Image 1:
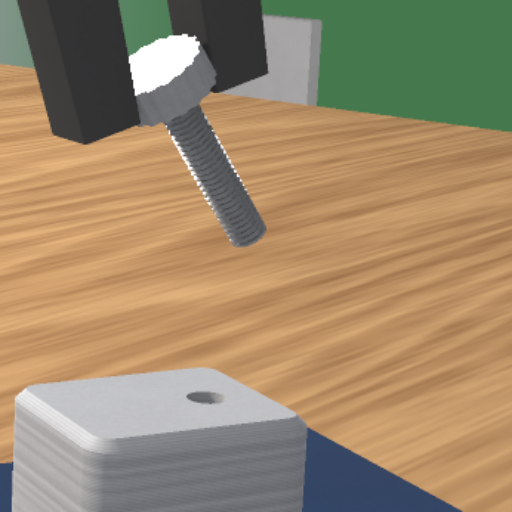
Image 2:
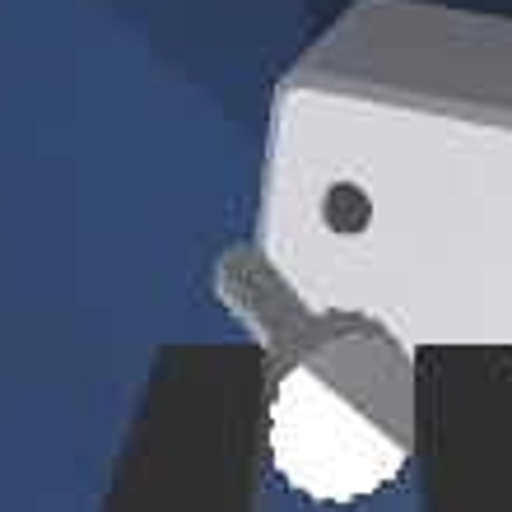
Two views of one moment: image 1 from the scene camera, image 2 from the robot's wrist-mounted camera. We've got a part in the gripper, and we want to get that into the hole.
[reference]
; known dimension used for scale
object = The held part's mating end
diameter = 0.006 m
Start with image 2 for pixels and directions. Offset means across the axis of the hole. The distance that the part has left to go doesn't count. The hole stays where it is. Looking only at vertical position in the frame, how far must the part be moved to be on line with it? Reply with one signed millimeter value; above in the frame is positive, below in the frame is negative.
-2.8 mm

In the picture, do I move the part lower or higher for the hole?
Move it lower in the picture.

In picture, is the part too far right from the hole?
No

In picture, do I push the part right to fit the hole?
Yes

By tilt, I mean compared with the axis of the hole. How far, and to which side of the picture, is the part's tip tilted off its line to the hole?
35° to the left

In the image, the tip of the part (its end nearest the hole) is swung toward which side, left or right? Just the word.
left

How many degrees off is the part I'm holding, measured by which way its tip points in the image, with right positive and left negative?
-35°
